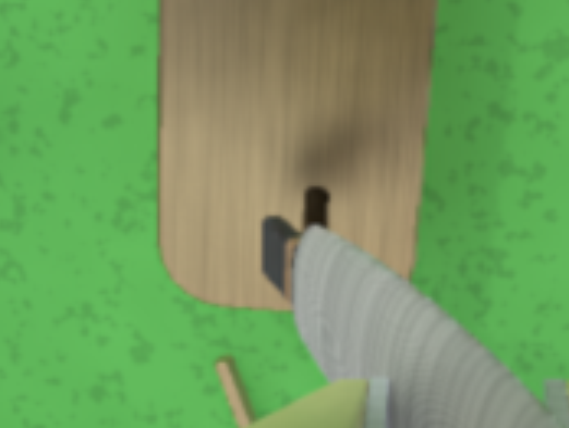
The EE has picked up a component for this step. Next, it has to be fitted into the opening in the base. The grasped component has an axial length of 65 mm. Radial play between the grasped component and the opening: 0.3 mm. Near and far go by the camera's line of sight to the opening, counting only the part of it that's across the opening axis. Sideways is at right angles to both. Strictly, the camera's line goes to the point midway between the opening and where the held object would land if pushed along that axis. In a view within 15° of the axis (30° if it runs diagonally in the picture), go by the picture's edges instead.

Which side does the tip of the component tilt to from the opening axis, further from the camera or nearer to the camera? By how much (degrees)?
Further, 14 degrees

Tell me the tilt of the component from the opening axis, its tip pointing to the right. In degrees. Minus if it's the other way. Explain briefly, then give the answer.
Tip at (271, 244)
30 mm back along its center line: (366, 338)
If it were straight, that would be at (217, 372)
The difference has a component of 127.9 px to the right
At about 10.42 px/mm, that's 127.9 / 10.42 = 12.3 mm
Its rear end leans asin(12.3 / 30) = 24° that way, so its tip points to the left
Final answer: -24

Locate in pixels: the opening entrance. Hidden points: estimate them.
(315, 215)

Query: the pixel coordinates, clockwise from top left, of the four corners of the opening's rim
(304, 185), (330, 187), (327, 244), (301, 242)

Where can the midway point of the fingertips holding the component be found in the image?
(467, 399)

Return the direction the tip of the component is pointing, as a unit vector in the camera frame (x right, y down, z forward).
[-0.47, -0.20, 0.86]

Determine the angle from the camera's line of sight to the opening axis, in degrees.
23 degrees

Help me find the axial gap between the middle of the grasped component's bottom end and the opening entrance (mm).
12.8 mm

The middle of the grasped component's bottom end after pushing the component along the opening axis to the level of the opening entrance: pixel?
(288, 206)
